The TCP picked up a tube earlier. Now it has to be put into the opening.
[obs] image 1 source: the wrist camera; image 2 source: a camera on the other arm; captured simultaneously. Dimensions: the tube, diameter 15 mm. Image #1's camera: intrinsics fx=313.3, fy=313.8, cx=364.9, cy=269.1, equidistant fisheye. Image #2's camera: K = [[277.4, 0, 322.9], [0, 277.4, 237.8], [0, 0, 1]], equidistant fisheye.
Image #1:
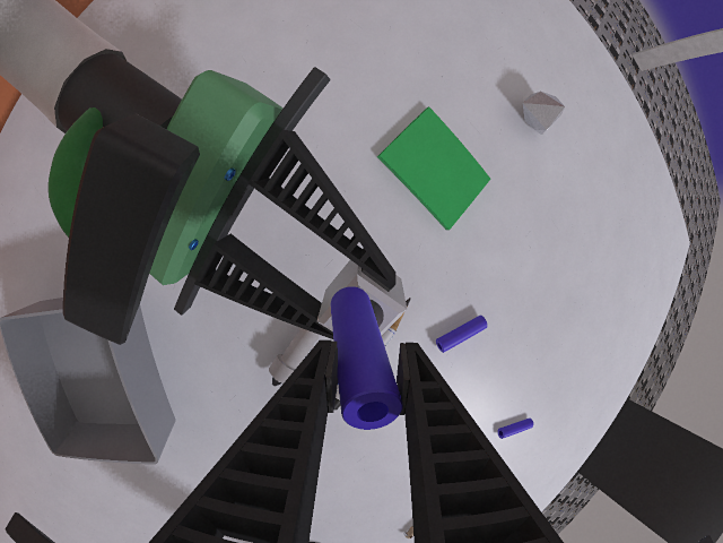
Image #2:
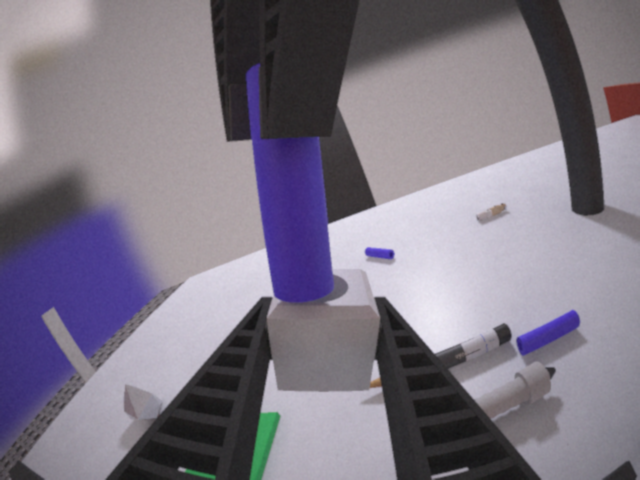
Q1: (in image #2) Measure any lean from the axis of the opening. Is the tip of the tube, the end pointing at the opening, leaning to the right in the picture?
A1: Yes
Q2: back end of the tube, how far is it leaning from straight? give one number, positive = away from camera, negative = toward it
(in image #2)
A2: +7°
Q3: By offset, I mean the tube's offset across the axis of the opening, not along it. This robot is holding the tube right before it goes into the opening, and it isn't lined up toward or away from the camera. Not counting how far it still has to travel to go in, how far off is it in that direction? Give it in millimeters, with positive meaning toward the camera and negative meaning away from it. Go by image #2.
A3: +8.0 mm
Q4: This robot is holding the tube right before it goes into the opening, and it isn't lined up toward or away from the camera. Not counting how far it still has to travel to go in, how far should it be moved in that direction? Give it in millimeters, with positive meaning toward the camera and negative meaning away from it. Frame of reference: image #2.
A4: -8.0 mm
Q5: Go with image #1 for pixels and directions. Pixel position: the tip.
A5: (350, 304)
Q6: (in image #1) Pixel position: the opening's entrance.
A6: (362, 316)
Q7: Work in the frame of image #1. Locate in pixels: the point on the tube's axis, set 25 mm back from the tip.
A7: (358, 344)
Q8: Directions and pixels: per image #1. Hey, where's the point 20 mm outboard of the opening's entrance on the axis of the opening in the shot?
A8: (361, 347)
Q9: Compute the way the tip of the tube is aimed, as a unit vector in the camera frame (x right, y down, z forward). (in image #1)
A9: [-0.14, -0.40, 0.91]
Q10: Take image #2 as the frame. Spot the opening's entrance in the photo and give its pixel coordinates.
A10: (317, 285)
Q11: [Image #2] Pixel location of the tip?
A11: (303, 288)
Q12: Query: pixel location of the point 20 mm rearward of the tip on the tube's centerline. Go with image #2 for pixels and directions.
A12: (292, 207)
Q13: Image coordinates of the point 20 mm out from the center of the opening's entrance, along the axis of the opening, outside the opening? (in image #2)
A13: (317, 216)
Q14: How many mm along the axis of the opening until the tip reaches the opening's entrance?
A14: 3.8 mm
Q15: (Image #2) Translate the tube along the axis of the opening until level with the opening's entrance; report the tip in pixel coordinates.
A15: (304, 302)
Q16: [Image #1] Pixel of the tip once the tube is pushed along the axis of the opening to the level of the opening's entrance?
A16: (351, 299)
